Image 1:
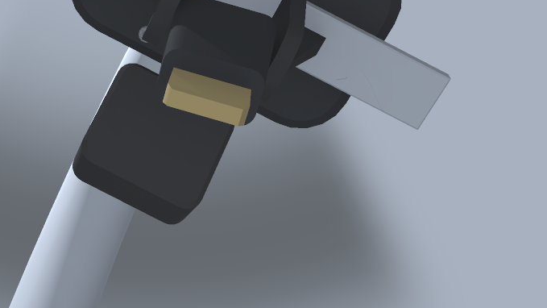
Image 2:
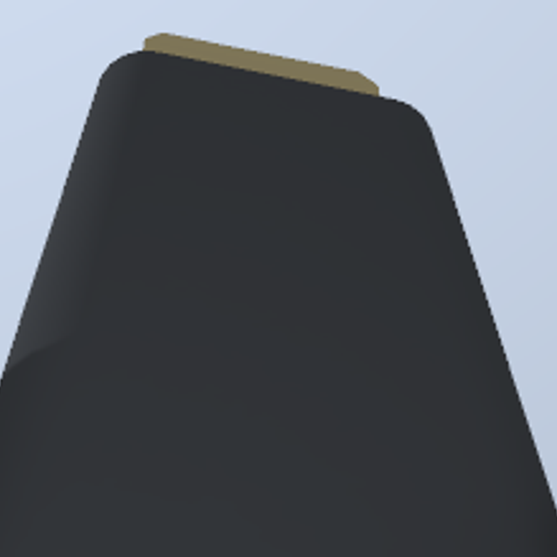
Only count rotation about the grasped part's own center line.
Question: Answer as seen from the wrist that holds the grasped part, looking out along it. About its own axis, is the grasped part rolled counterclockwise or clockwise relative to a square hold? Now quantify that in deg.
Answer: Clockwise, 12°
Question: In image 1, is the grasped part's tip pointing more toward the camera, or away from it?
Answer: Toward
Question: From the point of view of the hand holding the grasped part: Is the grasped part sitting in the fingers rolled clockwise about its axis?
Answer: Yes
